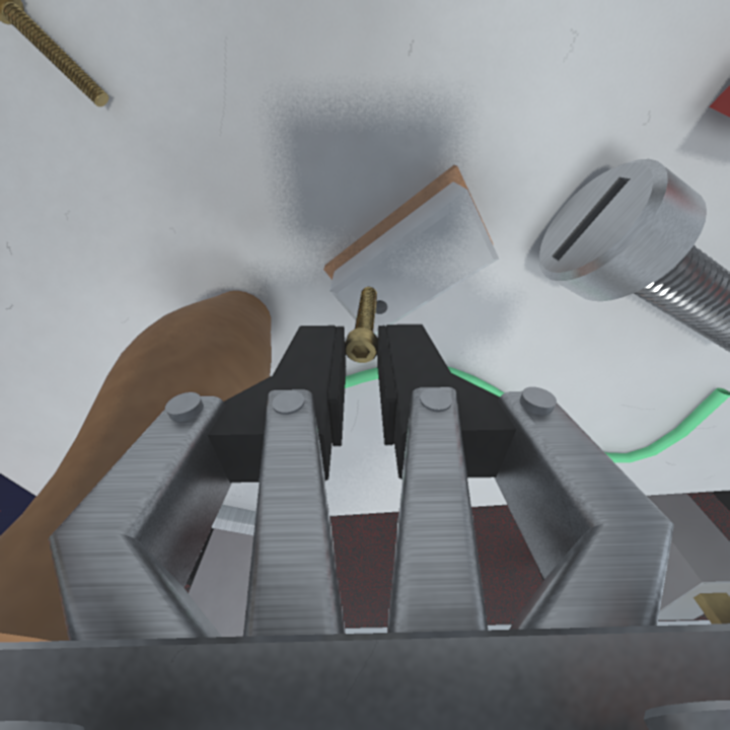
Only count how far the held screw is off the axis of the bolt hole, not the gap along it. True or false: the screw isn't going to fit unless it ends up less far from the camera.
False
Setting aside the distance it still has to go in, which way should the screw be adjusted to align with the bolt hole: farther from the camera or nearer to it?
Farther
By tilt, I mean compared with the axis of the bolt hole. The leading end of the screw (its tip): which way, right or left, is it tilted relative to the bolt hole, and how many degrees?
Right, 4°
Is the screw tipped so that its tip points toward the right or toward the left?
Its tip points toward the right.
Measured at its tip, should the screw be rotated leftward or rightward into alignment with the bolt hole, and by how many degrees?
Leftward, 4°
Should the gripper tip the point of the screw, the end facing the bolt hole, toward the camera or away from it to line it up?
Away from it
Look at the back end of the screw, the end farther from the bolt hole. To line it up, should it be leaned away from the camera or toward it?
Toward it
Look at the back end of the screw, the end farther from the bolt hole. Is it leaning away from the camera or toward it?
Away
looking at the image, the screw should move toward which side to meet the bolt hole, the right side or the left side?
the right side
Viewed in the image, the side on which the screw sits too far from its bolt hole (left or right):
Left
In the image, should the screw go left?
No
